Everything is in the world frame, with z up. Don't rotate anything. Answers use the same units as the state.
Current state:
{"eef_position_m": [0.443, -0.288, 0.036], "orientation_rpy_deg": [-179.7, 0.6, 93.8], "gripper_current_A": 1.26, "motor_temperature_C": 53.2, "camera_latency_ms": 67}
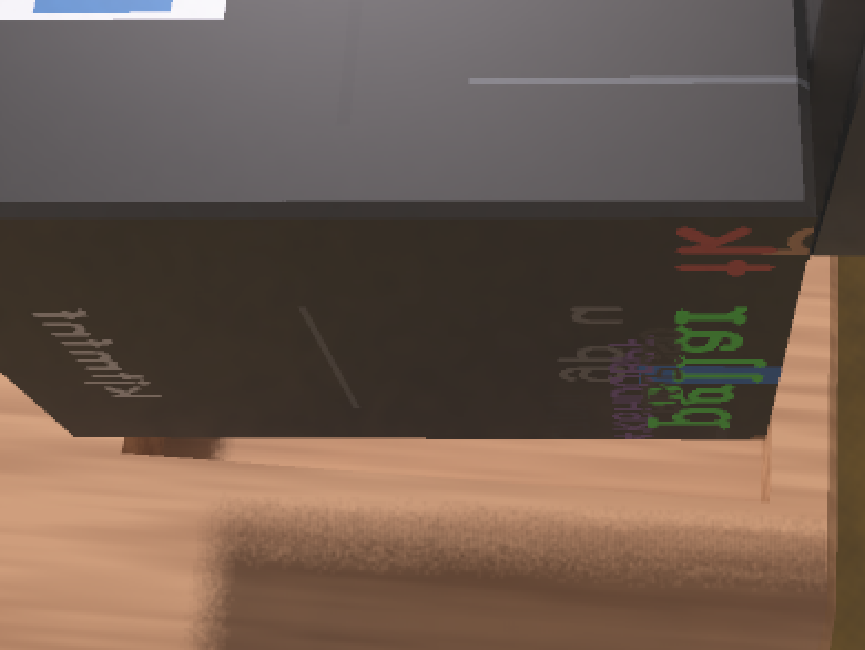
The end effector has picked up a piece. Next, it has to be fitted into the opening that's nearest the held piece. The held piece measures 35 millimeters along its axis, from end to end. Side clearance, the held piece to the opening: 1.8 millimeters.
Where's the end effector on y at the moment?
-0.288
